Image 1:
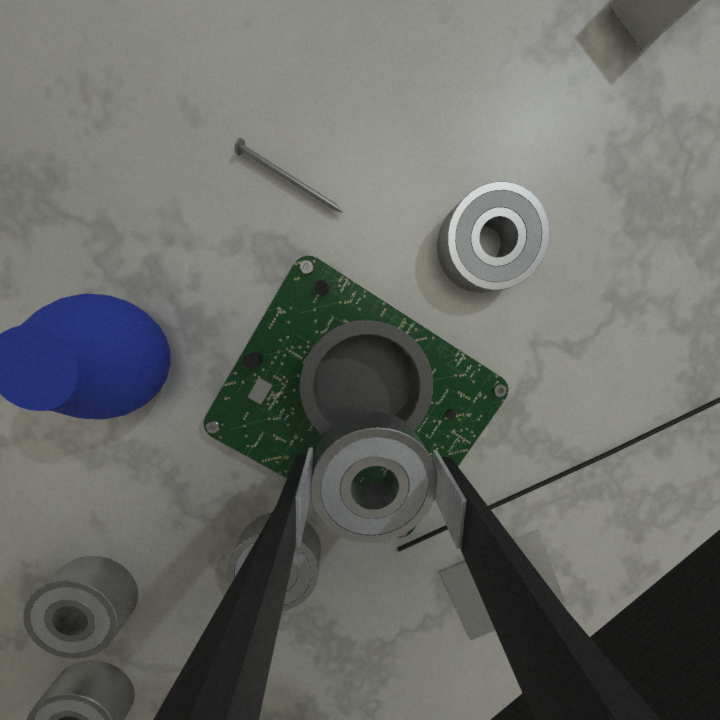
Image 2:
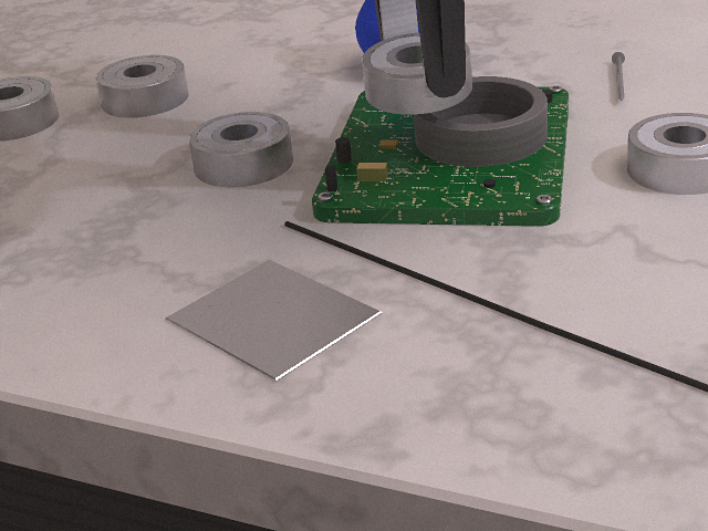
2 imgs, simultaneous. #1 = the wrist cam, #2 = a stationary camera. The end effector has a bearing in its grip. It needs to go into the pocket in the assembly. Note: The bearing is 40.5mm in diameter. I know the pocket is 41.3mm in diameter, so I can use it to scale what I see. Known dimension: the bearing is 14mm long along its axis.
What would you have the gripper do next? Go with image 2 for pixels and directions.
Tilt the bearing's tail end 3 degrees to the far side, pivoting on its leading end. Move the bearing 23.0 mm right and 10.9 mm to the far side. Then push it straight in.
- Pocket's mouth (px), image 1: [366, 388]
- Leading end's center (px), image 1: [369, 464]
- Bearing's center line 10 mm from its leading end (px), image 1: [373, 480]
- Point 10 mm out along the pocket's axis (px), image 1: [368, 395]
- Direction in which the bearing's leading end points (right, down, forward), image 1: [-0.08, -0.19, 0.98]
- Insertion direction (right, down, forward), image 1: [-0.04, -0.15, 0.99]
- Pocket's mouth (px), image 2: [479, 101]
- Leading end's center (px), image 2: [418, 89]
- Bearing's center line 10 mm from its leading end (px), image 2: [416, 65]
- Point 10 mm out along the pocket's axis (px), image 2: [478, 77]
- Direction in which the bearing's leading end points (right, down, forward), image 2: [0.11, 0.82, 0.56]
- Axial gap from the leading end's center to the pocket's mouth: 11.2 mm
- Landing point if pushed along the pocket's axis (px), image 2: [420, 116]
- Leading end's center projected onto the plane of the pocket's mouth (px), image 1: [368, 450]
